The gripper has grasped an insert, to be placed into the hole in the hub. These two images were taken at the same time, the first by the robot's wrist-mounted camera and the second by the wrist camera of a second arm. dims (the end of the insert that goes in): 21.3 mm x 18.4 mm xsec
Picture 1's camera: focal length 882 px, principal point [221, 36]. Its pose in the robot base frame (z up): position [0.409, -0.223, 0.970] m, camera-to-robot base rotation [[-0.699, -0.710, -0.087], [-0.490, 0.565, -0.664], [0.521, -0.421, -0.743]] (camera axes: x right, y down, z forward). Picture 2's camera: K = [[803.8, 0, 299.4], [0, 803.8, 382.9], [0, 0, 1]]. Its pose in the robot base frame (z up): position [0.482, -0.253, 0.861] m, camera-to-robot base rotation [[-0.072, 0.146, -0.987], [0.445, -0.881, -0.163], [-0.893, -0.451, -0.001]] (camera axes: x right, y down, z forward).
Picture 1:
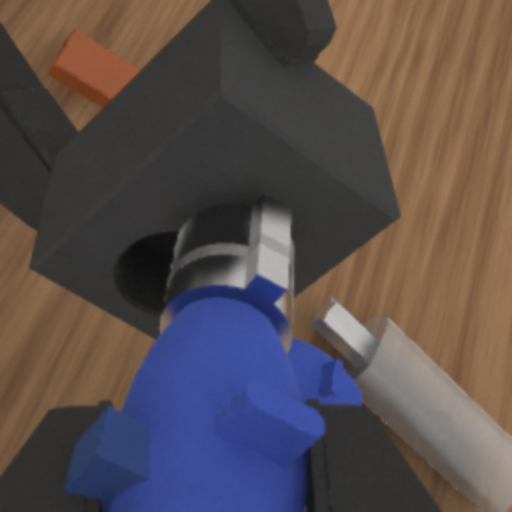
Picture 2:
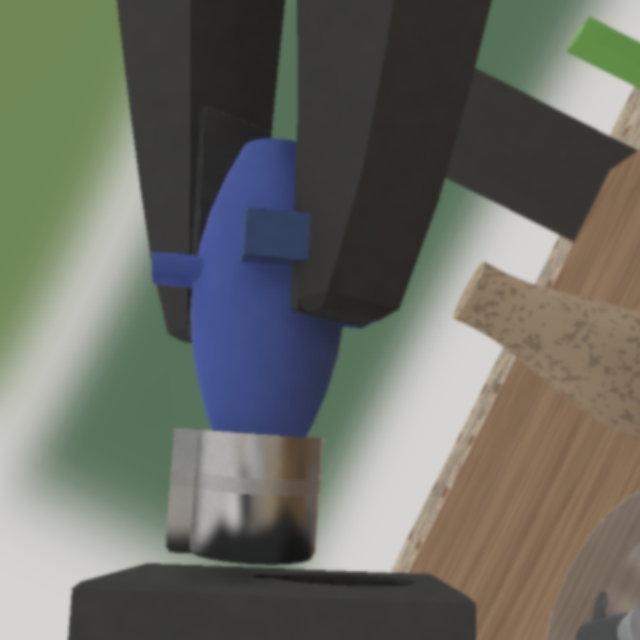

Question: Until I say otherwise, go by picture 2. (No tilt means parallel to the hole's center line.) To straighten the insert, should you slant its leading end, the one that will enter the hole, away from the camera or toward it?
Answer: toward
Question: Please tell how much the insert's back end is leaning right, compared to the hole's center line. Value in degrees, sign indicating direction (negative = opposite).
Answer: +1.8
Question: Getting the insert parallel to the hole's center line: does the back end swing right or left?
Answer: left
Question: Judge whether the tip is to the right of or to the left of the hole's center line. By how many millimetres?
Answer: 13.5 mm left
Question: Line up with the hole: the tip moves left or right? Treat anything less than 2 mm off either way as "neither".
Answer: right
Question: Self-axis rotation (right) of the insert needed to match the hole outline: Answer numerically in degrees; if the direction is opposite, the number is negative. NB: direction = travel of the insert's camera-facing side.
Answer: -10.4
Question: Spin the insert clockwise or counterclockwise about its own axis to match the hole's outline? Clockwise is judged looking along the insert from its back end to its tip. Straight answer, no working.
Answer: clockwise
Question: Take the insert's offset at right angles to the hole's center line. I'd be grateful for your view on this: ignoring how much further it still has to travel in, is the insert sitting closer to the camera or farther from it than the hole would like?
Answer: farther
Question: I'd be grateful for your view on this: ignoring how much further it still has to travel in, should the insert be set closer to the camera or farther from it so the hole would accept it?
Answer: closer
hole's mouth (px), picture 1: [174, 276]
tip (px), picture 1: [235, 247]
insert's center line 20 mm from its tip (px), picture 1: [223, 350]
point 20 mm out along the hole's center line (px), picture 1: [169, 381]
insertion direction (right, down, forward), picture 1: [-0.01, -0.53, 0.85]
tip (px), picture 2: [251, 553]
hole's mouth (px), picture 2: [345, 579]
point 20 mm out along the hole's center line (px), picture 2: [349, 437]
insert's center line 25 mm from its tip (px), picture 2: [263, 379]
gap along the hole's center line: 3.0 mm
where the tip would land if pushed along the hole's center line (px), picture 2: [250, 575]
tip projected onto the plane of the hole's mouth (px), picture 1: [235, 233]
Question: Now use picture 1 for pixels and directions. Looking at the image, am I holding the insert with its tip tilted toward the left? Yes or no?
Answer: No
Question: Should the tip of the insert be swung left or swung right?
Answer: It should be swung left.
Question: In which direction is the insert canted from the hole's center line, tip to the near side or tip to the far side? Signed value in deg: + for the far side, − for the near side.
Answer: +2.4
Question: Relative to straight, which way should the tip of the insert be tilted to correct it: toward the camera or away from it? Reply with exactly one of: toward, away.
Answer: toward
